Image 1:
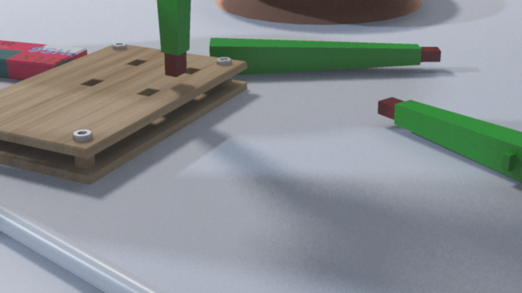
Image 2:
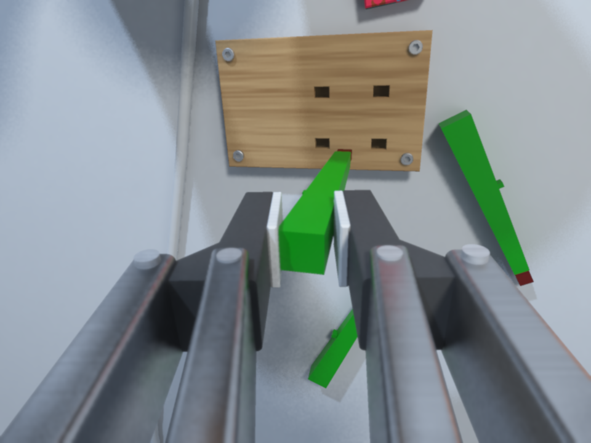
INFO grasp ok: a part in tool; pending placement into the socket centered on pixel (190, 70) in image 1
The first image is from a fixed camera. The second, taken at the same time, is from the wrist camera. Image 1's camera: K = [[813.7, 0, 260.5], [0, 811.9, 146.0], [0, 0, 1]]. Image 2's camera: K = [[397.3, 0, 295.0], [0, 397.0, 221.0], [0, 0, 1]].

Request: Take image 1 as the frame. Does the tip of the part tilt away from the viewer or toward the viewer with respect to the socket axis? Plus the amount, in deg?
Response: away, 2°
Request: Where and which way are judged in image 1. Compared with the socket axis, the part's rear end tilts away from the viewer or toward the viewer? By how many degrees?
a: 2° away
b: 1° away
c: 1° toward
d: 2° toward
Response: d
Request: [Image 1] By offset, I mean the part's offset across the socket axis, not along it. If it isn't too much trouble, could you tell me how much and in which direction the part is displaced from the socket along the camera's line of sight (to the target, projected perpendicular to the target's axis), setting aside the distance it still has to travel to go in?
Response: 13.0 mm toward the camera
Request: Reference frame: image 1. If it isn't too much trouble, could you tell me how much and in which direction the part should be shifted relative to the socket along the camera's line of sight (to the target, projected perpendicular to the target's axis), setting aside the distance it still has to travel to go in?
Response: 13.0 mm away from the camera
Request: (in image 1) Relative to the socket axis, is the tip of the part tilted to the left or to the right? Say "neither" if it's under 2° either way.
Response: neither
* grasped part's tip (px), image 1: [176, 73]
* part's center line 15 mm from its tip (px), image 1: [174, 25]
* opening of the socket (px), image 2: [378, 144]
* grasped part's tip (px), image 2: [345, 153]
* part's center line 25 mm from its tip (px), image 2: [335, 173]
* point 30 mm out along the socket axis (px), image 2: [375, 164]
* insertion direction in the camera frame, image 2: [0.22, -0.40, 0.89]
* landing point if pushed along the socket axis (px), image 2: [345, 151]
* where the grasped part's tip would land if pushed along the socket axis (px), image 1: [176, 84]
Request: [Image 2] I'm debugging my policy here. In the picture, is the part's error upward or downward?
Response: Downward
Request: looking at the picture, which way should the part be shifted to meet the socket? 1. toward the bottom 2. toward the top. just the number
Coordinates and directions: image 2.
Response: 2
